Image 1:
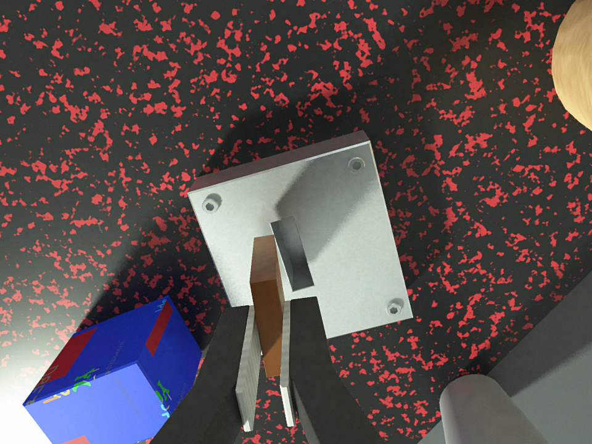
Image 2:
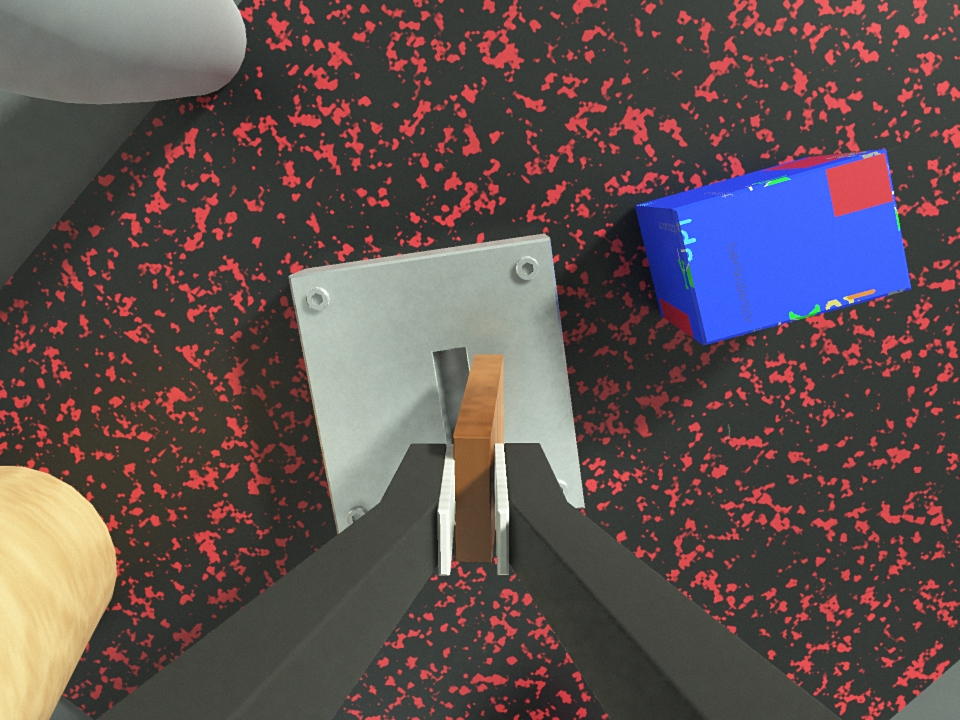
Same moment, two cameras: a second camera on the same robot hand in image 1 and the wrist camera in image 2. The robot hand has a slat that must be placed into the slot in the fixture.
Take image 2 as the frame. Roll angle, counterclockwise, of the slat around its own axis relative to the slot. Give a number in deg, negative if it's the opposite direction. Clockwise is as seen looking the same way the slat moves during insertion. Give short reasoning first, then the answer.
Across its tip, its midline runs from (475, 405) to (503, 406)
Matched to the slot, that would run from (475, 407) to (503, 404)
So it's rolled about 8° clockwise
=> -8

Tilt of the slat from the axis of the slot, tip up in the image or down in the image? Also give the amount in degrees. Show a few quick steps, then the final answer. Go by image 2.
Tip at (489, 406)
30 mm back along its center line: (477, 472)
If it were straight, that would be at (490, 450)
The difference has a component of 23.0 px down in the image
At about 5.6 px/mm, that's 23.0 / 5.6 = 4.1 mm
Its rear end leans asin(4.1 / 30) = 8° that way, so its tip points up in the image
=> Up, 8°

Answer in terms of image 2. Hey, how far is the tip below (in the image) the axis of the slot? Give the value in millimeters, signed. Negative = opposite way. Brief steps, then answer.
Tip at (489, 406), slot at (457, 403)
Gap along the axis ≈ 7.5 mm
Pushed straight in, it lands at (489, 397)
Its miss has a component of 6.2 px up in the image
Scale that way ≈ 4.54 px/mm
Offset = 6.2 / 4.54 = 1.4 mm
=> -1.4

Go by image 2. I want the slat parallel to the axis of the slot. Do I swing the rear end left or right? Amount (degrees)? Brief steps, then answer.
Tip at (489, 406)
30 mm back along its center line: (477, 472)
If it were straight, that would be at (490, 450)
The difference has a component of 13.0 px left
At about 5.85 px/mm, that's 13.0 / 5.85 = 2.2 mm
Its rear end leans asin(2.2 / 30) = 4° that way, so its tip points right
=> Right, 4°
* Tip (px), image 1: (270, 272)
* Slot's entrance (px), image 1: (292, 255)
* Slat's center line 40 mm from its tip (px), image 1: (271, 328)
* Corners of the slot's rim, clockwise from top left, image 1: (270, 223), (292, 216), (314, 285), (292, 291)
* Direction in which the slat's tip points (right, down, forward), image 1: [-0.05, -0.21, 0.98]
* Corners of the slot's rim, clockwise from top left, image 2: (432, 352), (465, 347), (481, 454), (449, 458)
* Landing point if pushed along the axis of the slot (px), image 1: (271, 262)

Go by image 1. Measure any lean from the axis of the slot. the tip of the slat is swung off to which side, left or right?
left

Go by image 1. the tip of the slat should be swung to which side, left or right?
right
